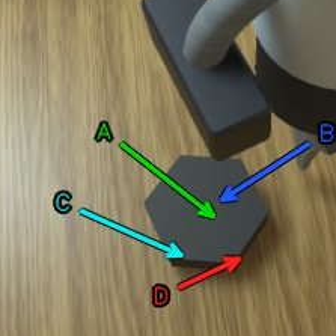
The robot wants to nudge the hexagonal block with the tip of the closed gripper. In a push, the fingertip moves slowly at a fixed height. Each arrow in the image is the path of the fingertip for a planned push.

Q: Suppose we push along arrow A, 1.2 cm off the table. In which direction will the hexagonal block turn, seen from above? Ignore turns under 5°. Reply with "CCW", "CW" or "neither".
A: neither
